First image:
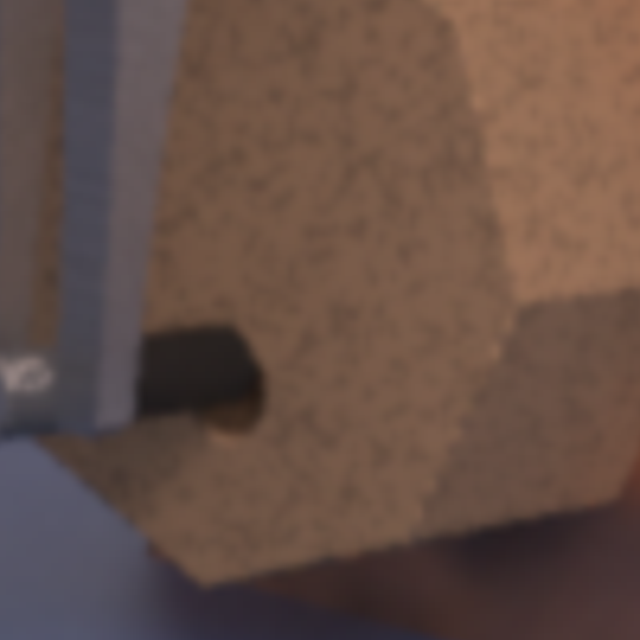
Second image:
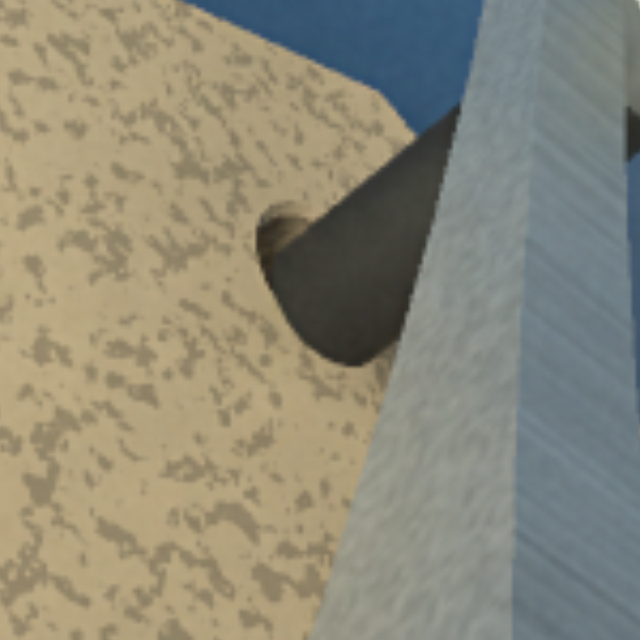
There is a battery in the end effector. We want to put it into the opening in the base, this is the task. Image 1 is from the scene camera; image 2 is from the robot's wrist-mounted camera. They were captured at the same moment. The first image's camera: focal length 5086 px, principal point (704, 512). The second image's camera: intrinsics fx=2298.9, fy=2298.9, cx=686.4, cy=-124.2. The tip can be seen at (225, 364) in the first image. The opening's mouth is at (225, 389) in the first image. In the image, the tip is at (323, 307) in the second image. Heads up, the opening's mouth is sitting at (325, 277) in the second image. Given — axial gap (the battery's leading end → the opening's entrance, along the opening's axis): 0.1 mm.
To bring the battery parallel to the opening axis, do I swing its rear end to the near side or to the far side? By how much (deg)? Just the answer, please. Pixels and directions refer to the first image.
0°

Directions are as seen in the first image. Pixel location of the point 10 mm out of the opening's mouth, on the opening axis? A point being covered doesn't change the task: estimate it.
(171, 398)

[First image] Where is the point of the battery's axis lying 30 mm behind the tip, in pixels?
(58, 388)

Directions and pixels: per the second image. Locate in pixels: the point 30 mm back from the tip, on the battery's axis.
(615, 73)

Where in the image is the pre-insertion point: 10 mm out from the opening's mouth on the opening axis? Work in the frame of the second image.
(417, 203)

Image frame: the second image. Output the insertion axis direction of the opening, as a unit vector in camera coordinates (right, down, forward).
[-0.72, 0.60, 0.35]

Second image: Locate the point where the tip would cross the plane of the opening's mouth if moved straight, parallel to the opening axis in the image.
(322, 308)

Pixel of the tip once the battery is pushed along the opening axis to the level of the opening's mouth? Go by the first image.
(225, 364)
